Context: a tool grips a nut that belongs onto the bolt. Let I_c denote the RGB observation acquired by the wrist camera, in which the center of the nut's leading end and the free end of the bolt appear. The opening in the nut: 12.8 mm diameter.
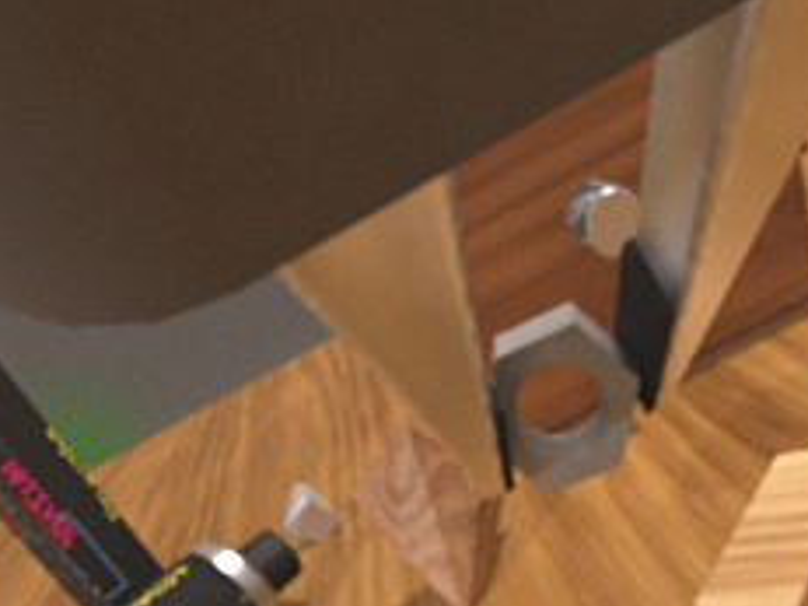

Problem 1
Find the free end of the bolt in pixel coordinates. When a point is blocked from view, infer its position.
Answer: (615,223)
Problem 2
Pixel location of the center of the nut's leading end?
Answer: (558,388)
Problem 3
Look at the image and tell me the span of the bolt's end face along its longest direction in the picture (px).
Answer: 70 px
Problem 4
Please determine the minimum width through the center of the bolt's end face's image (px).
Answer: 55 px
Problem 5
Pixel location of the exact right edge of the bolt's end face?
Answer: (642,222)
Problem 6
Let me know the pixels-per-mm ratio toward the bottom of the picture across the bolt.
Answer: 6.1
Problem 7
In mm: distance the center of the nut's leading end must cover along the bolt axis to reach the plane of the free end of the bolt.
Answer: Can't tell exactly from this far: probably 57 to 79 mm. A closer look would settle it.
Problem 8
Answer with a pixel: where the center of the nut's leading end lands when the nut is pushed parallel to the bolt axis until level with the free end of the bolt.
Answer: (489,300)
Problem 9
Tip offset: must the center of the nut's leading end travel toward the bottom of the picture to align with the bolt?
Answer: no
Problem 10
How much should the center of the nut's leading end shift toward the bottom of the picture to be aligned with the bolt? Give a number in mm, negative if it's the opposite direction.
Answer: -12.5
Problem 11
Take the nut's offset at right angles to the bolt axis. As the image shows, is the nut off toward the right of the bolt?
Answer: No
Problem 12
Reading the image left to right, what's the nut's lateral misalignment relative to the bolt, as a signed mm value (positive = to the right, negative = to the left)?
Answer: -26.1 mm
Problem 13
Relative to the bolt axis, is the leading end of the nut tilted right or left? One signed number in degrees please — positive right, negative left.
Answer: 9
